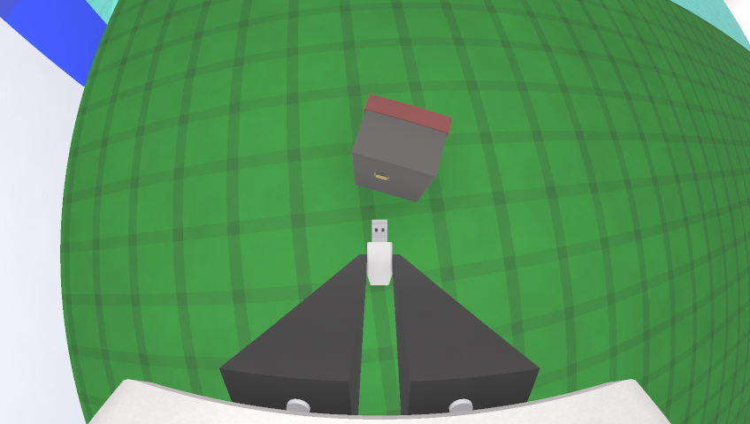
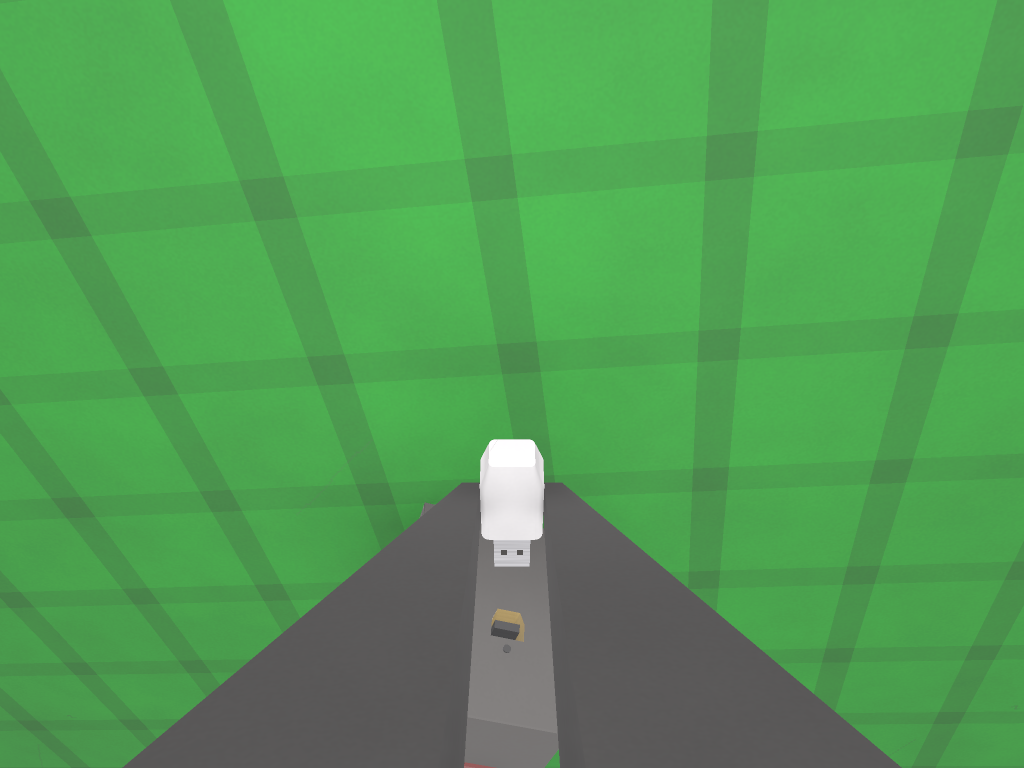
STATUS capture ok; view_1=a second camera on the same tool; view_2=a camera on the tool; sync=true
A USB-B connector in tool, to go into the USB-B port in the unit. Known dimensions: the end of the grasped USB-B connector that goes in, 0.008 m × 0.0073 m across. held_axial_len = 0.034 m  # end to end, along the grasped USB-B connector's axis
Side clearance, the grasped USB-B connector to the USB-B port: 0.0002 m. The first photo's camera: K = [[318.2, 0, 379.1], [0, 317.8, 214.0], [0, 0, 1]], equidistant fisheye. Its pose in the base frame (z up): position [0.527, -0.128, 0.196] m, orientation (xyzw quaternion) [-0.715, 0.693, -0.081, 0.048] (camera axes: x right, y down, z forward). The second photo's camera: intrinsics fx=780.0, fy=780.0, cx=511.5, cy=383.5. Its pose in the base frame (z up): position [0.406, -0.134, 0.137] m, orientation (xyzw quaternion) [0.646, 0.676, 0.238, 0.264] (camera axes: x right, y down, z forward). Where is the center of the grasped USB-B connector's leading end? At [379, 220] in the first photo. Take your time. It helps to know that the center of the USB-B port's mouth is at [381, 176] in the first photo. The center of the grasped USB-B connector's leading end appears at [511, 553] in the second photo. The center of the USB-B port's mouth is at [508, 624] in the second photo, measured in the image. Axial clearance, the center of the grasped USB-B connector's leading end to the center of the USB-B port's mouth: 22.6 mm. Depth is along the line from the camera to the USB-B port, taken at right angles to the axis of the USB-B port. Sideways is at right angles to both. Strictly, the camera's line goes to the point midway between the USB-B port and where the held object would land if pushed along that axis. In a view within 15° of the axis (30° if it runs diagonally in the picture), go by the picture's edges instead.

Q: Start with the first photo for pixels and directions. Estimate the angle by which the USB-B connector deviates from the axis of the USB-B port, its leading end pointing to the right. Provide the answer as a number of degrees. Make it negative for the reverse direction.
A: -16
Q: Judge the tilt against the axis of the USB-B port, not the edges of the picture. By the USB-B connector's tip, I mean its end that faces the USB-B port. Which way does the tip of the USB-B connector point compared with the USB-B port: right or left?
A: Left
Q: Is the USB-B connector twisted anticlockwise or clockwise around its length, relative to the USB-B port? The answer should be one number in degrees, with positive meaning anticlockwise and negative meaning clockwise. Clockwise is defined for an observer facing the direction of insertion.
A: 3
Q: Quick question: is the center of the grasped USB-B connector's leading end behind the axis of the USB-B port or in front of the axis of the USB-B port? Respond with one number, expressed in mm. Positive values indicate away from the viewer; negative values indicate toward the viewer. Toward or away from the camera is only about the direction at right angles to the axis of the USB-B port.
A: 4.0
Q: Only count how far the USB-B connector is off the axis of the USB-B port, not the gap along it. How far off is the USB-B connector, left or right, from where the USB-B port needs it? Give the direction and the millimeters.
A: 5.8 mm right
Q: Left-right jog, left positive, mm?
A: 5.8 mm
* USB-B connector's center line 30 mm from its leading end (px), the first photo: [379, 277]
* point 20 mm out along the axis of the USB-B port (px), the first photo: [370, 211]
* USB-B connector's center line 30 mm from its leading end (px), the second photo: [511, 467]
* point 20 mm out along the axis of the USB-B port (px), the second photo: [531, 580]
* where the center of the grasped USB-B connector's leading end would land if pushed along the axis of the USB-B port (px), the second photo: [486, 605]
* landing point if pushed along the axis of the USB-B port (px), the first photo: [390, 181]
